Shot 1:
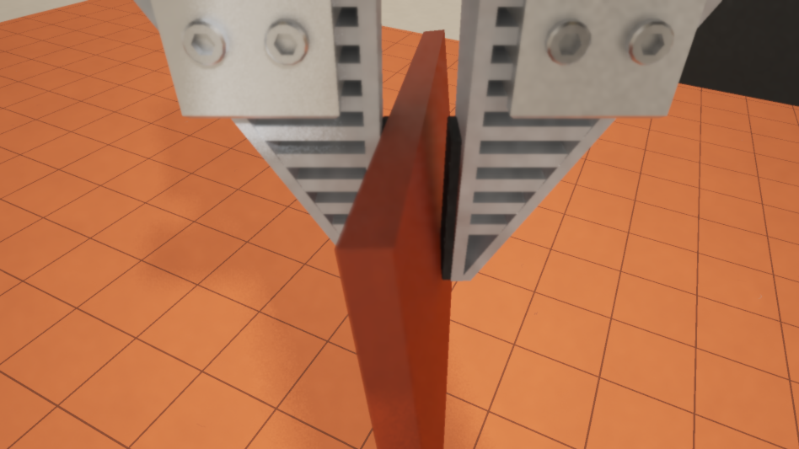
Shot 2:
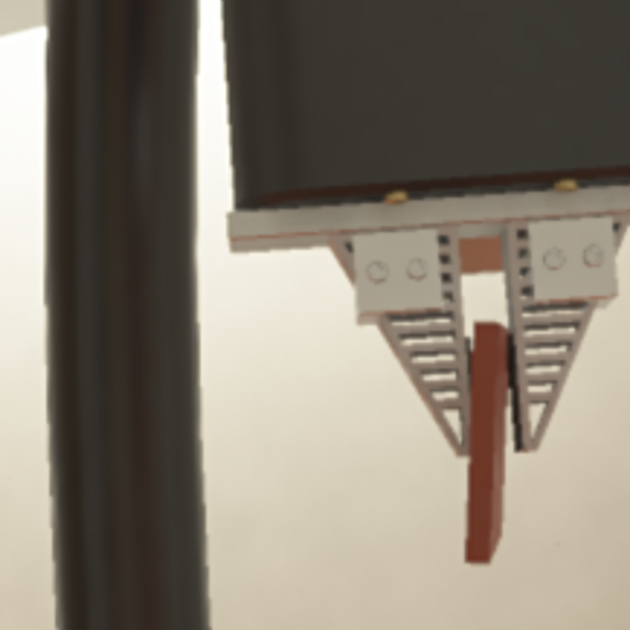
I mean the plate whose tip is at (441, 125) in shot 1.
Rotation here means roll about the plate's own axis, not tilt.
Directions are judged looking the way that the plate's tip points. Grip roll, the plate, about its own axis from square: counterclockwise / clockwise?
Counterclockwise

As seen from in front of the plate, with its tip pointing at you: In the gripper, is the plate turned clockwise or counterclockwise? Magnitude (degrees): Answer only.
Clockwise, 7 deg

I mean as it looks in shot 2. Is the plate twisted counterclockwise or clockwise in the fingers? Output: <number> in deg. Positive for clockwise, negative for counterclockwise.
7

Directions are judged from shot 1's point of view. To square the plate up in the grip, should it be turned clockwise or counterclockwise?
Clockwise
